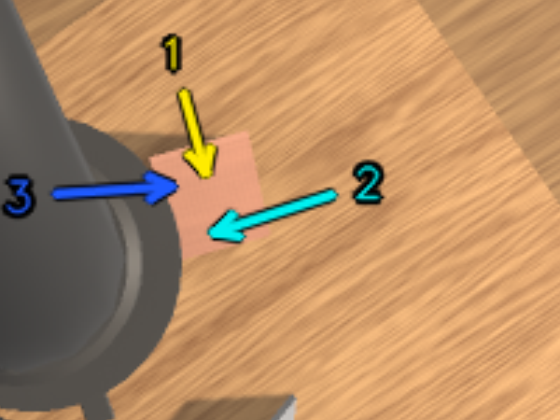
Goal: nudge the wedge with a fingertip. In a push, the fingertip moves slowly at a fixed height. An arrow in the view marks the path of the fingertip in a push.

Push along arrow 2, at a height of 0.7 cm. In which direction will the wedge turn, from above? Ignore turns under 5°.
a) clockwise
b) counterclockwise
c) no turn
a
